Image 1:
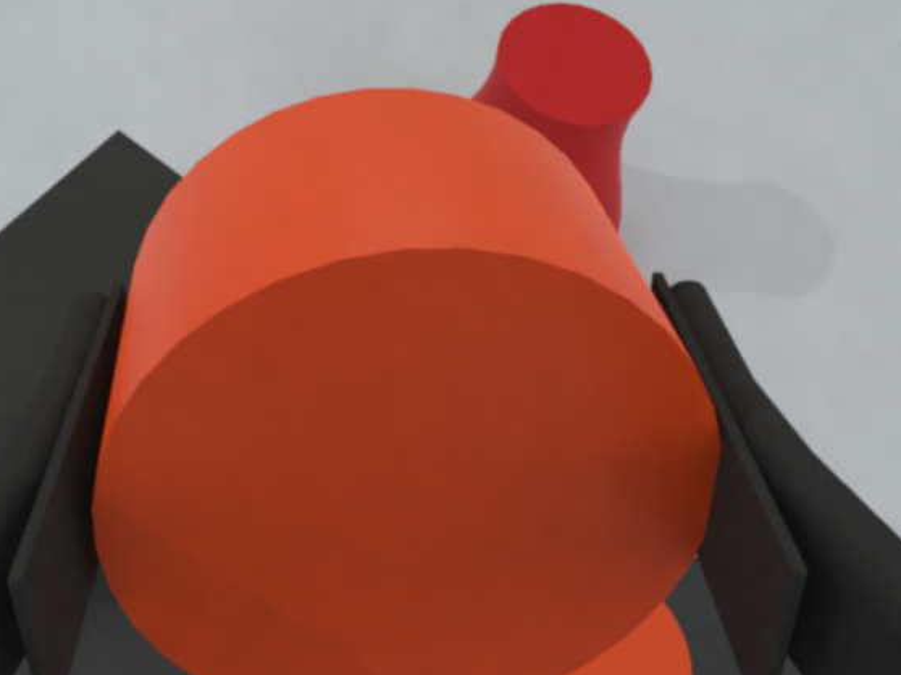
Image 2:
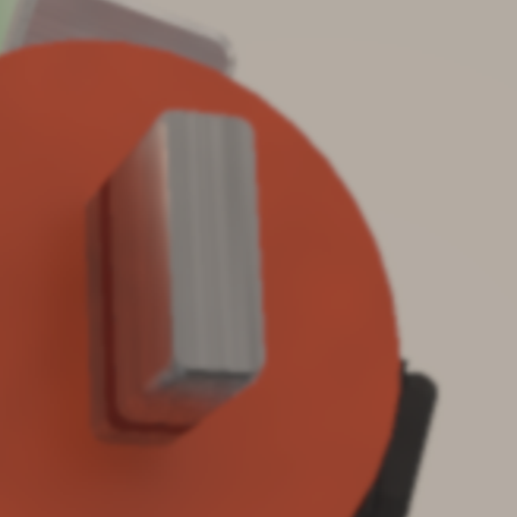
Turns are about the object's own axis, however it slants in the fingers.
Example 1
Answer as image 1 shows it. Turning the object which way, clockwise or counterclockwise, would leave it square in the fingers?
counterclockwise
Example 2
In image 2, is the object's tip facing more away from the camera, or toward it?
toward
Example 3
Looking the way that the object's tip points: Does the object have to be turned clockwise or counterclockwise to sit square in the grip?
counterclockwise
